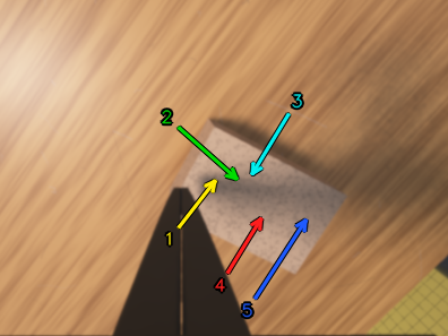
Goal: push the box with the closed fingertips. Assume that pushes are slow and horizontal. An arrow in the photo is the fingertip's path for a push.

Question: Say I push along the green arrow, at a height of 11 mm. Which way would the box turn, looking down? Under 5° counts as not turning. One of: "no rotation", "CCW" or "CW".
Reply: no rotation
